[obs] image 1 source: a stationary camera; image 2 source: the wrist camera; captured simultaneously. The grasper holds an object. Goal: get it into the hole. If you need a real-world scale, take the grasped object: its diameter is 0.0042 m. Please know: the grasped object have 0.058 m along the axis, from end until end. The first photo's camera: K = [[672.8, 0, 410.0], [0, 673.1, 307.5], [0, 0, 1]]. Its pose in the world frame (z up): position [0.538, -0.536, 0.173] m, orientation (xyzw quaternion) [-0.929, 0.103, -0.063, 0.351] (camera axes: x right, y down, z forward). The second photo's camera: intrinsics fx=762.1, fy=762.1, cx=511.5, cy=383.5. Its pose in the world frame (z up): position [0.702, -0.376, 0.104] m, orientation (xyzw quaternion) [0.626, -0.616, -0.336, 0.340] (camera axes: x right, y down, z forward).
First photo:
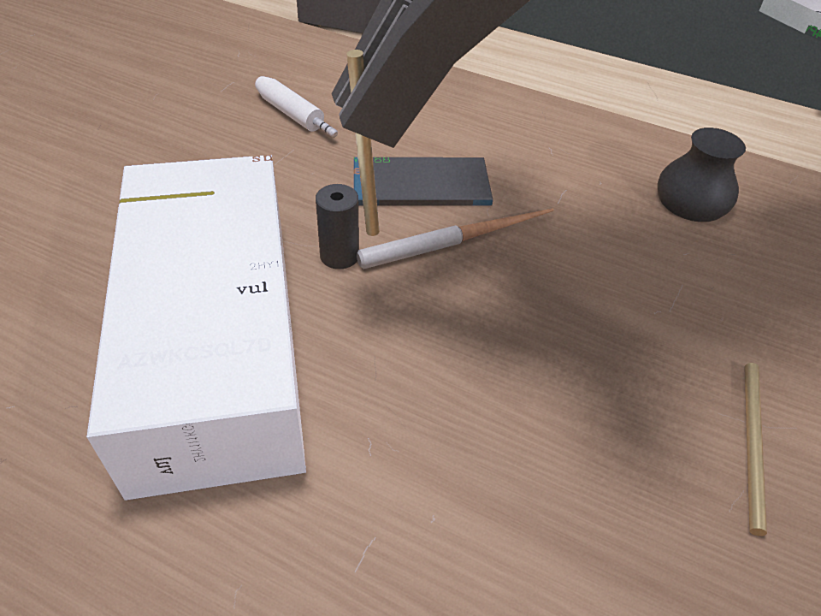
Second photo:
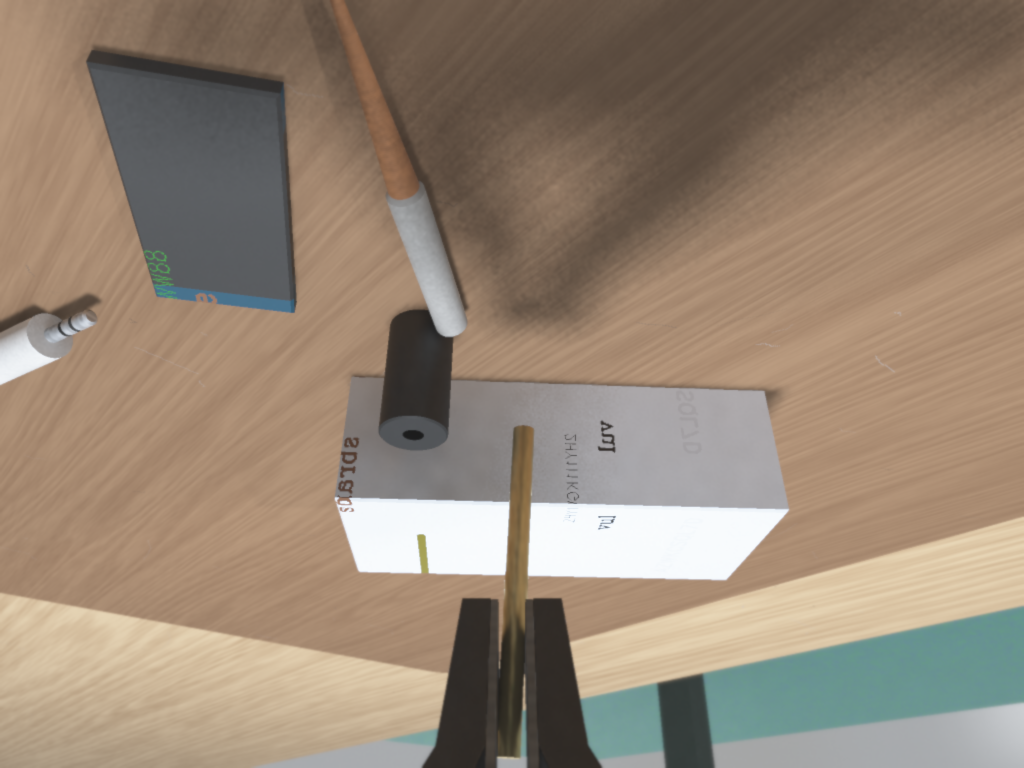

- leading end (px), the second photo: [523, 429]

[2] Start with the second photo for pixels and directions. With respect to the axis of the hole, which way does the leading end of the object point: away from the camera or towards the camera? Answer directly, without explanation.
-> towards

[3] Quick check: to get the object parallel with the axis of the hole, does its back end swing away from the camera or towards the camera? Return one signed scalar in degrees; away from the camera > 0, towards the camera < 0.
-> -4
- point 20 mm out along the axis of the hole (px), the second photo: [405, 525]
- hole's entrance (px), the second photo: [413, 435]
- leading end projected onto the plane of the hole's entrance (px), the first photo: [372, 238]
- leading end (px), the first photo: [372, 231]
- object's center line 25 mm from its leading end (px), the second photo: [517, 554]
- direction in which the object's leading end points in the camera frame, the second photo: [0.05, -0.88, 0.48]
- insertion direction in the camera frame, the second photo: [0.00, -0.84, 0.54]
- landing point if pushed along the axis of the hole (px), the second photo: [523, 417]

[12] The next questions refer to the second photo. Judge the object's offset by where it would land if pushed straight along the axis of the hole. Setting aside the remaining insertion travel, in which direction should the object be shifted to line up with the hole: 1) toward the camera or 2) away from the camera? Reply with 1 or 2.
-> 2

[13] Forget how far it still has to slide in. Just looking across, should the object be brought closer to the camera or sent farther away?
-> farther away

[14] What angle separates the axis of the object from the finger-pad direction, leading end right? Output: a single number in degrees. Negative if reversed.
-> 3
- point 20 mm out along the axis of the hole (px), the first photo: [334, 146]
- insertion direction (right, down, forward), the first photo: [-0.04, 0.66, 0.75]

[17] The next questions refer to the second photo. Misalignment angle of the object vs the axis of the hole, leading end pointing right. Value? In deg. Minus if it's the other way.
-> 3
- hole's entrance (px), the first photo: [336, 196]

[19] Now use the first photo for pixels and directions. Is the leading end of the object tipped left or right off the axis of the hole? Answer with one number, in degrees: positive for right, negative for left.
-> 5

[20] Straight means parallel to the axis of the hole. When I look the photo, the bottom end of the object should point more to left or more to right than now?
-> left
